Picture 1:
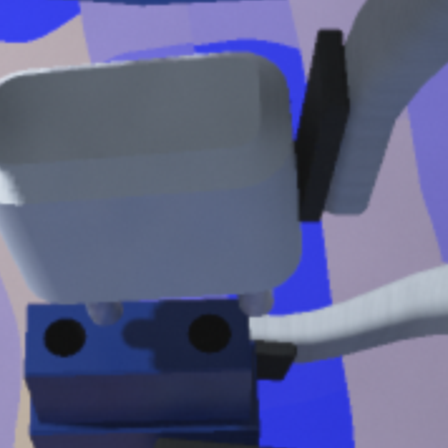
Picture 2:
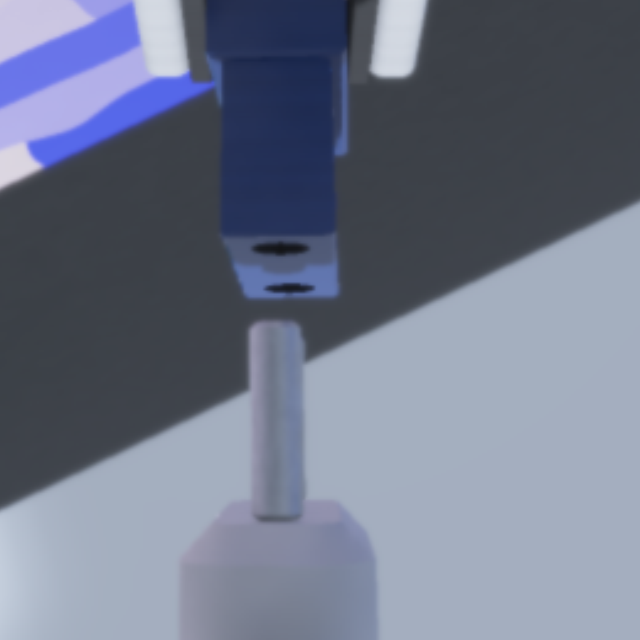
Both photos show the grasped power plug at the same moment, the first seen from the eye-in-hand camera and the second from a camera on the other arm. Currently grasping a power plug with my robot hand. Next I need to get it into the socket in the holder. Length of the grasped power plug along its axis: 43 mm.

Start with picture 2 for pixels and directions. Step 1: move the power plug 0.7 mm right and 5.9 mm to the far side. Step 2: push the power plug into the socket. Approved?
No. Swing the power plug's back end 6° to the near side, pivoting on its tip. Then make that move, and push it straight in.
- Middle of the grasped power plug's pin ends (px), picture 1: (181, 307)
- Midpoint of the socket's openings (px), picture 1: (137, 335)
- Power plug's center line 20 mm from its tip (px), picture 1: (158, 229)
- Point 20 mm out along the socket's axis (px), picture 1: (127, 262)
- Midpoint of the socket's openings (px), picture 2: (285, 270)
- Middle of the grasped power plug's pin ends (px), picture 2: (278, 329)
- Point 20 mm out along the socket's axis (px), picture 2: (287, 479)
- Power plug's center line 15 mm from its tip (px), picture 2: (280, 497)
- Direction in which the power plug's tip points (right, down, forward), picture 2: [-0.01, -0.96, 0.30]
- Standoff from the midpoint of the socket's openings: 6.9 mm
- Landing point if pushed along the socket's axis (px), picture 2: (278, 257)
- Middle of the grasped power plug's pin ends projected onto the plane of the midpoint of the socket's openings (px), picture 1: (182, 331)
